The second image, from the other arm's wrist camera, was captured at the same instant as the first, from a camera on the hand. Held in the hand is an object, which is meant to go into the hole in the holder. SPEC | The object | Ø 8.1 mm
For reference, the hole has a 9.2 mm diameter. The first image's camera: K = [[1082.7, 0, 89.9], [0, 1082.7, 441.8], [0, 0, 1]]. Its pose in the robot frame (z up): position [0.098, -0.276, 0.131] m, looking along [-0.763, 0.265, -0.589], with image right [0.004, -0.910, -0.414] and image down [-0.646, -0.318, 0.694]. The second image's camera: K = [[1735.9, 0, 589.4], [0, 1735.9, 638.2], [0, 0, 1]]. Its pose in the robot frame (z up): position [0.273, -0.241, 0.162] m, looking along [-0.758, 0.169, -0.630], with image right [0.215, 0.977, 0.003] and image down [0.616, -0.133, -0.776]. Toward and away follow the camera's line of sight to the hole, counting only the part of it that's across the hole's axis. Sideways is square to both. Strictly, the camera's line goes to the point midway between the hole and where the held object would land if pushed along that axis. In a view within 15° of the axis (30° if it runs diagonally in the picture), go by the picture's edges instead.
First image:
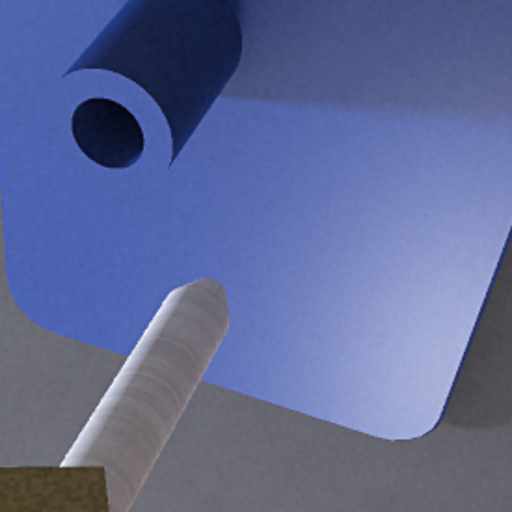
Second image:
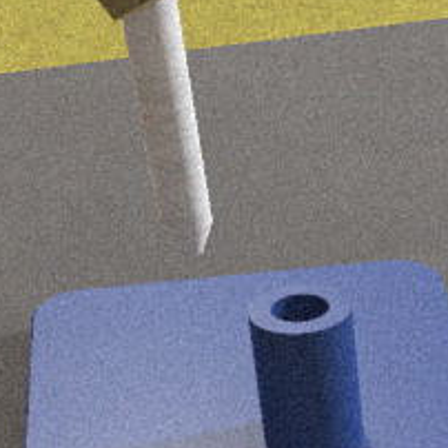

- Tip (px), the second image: (190, 249)
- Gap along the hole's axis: 4.2 mm
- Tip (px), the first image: (210, 292)

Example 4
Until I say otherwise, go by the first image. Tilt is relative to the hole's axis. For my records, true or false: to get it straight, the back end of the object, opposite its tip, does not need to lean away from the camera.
False

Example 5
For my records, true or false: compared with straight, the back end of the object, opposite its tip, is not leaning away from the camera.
True
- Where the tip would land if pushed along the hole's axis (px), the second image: (194, 273)
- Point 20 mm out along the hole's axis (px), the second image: (286, 187)

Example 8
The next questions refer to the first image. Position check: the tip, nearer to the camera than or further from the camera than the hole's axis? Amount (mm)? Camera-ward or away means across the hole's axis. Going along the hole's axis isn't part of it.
Further, 7.6 mm

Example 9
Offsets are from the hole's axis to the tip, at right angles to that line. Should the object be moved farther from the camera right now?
No
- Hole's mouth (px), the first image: (107, 134)
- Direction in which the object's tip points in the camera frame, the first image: [0.40, -0.65, 0.65]
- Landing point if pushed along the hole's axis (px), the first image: (222, 271)
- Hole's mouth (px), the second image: (299, 307)
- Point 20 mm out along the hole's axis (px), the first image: (30, 234)
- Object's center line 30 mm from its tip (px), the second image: (159, 72)

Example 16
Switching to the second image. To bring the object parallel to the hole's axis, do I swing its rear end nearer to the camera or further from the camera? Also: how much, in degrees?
Further, 5°

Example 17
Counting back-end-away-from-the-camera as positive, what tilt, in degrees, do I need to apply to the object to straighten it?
5 degrees
